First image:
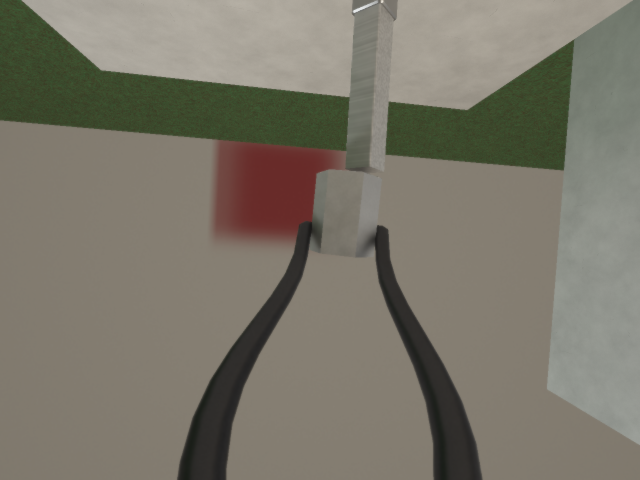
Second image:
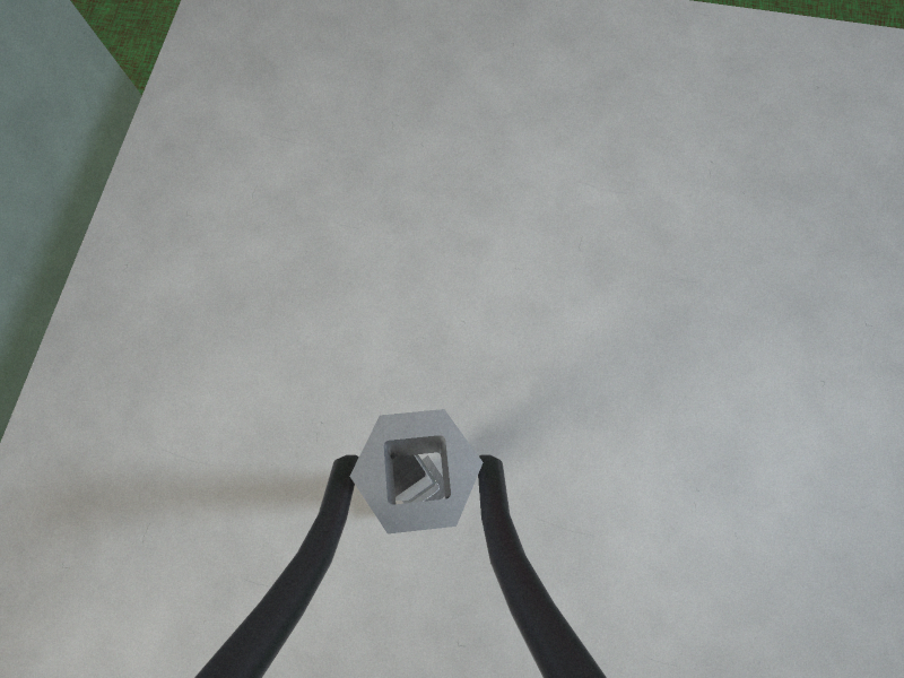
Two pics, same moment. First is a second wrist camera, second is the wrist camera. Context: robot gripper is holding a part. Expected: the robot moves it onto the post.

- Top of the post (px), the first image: [364, 170]
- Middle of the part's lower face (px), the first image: [348, 175]
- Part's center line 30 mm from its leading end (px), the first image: [341, 245]
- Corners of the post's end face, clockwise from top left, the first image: [344, 168], [370, 166], [384, 172], [359, 173]
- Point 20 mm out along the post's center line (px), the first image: [361, 216]
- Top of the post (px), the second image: [395, 468]
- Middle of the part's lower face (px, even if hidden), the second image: [418, 479]
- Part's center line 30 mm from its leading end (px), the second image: [417, 470]
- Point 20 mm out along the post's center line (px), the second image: [387, 464]
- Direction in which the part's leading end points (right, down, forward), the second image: [-0.04, 0.30, 0.95]
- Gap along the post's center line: 3 mm
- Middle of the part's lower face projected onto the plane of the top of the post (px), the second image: [419, 479]
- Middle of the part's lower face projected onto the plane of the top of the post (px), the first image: [349, 168]
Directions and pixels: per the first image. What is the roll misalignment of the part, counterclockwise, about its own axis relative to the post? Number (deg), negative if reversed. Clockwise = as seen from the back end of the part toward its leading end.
-29
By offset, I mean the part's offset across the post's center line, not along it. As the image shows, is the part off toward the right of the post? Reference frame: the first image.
No
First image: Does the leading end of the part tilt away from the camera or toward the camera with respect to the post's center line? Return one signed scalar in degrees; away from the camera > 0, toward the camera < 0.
-1
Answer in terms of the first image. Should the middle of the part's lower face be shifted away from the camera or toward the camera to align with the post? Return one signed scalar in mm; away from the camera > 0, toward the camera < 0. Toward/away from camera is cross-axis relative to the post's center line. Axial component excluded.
3
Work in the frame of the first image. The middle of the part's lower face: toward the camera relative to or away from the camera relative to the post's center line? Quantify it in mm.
Toward, 3 mm
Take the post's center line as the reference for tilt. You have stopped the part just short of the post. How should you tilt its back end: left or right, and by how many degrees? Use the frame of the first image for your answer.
Right, 2°
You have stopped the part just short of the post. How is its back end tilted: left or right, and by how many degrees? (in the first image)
Left, 2°
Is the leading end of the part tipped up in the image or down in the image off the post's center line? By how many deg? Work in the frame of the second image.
Down, 1 deg
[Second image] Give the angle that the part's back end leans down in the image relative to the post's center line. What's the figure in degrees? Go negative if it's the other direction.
-1
